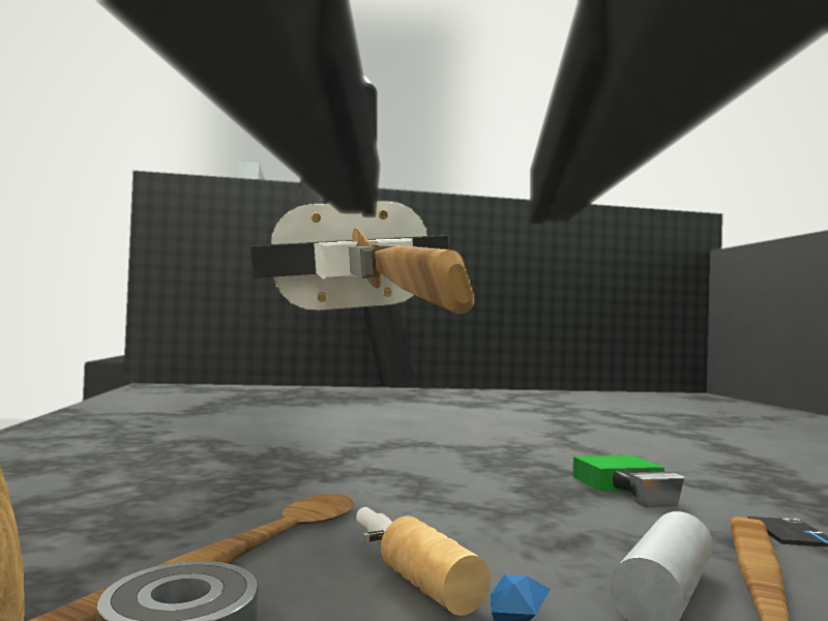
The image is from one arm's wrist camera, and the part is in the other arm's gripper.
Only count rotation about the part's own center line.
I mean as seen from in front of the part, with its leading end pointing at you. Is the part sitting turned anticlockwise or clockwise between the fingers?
anticlockwise

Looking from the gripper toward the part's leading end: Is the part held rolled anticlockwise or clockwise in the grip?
clockwise

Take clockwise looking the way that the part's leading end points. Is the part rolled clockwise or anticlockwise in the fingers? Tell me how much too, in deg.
16 degrees clockwise

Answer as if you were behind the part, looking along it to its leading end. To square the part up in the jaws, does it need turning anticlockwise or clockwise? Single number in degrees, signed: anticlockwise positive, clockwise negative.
16
